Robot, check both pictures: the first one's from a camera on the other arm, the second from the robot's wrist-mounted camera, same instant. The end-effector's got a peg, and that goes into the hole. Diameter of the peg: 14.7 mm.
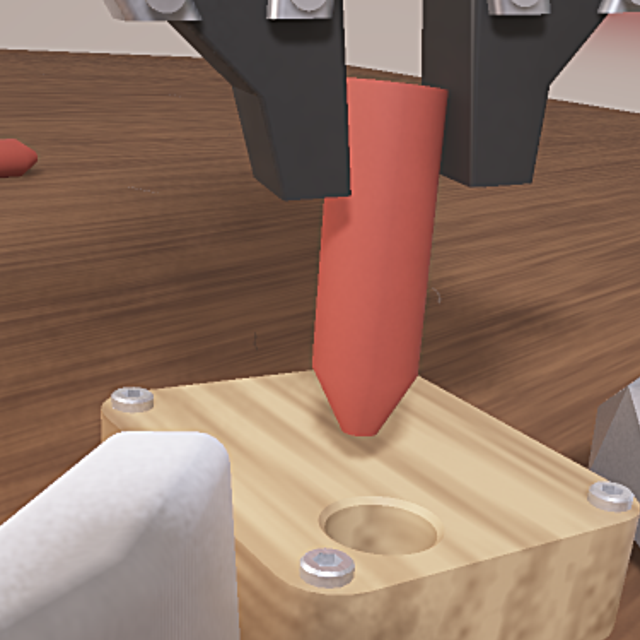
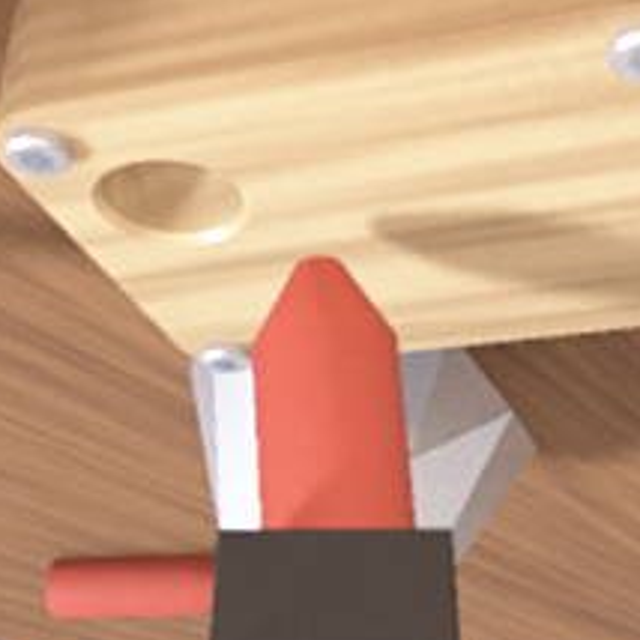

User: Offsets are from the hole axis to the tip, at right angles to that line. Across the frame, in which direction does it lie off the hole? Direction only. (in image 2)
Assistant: right
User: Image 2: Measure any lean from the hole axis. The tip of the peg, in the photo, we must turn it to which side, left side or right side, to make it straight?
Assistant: right
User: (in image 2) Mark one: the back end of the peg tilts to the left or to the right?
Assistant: right
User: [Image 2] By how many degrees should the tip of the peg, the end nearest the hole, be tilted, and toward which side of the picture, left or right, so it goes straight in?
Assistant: 6.0° to the right
